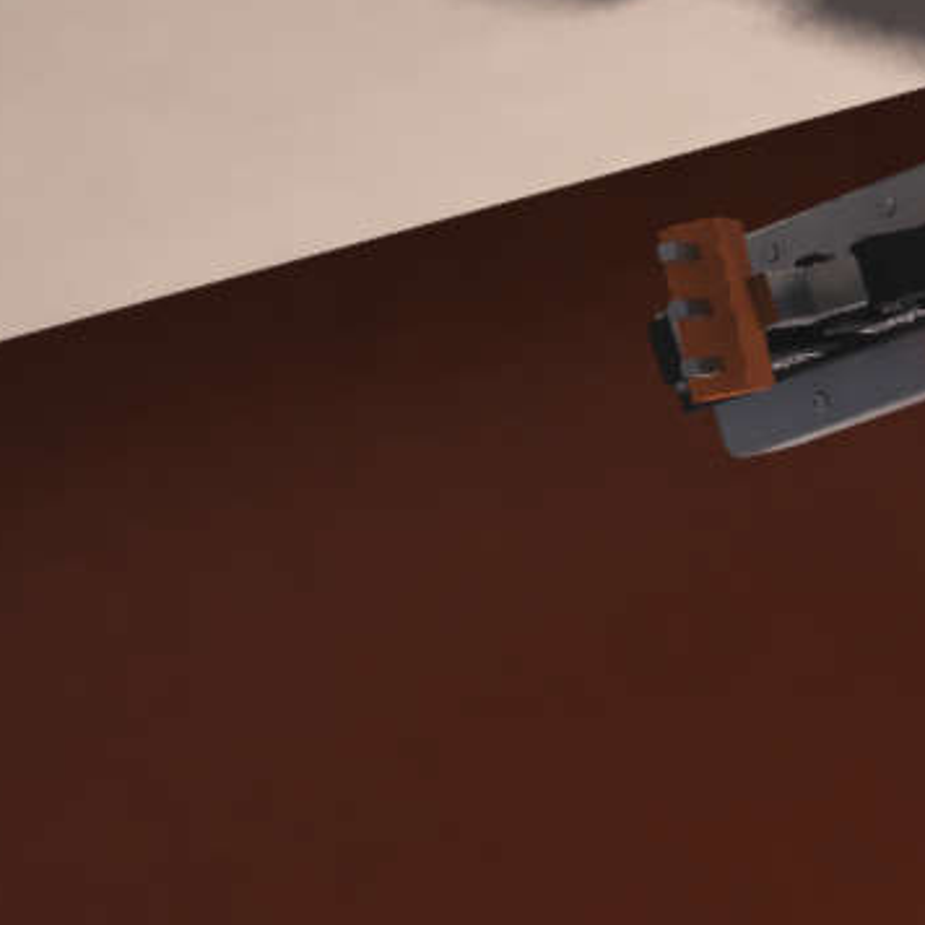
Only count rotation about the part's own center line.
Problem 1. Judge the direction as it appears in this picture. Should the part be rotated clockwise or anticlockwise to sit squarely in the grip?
Anticlockwise

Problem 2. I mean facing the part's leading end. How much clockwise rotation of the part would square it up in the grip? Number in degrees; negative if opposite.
-7

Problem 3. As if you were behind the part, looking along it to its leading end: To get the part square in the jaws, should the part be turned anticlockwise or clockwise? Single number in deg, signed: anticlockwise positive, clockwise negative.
-7
